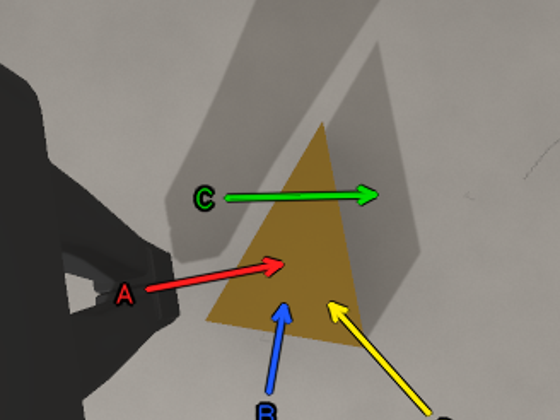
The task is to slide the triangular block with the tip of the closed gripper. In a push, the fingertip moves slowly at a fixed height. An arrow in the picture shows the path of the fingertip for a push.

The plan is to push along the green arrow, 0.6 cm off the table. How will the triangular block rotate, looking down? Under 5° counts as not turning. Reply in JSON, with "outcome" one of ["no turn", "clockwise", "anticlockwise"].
{"outcome": "clockwise"}
